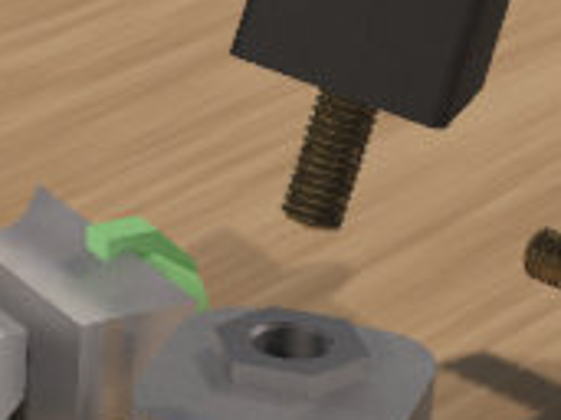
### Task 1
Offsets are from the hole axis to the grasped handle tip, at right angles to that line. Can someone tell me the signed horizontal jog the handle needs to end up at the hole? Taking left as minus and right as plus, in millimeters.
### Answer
-1 mm
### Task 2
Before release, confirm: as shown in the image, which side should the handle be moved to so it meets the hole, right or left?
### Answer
Left
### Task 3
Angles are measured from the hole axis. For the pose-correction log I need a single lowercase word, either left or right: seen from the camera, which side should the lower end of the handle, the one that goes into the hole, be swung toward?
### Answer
right
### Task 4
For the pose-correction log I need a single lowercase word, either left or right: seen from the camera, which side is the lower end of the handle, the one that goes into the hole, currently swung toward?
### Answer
left
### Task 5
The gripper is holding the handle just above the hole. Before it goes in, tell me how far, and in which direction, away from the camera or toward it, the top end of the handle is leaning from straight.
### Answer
6 degrees, away from the camera
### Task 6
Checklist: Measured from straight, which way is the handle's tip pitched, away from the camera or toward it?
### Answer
The tip is pitched 6° toward the camera.
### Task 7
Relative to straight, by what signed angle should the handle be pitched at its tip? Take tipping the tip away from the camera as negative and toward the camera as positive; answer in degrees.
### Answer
-6°
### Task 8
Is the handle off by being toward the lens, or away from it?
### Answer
Toward the lens, 3 mm.
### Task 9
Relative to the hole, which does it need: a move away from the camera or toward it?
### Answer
away
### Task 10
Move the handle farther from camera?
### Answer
Yes
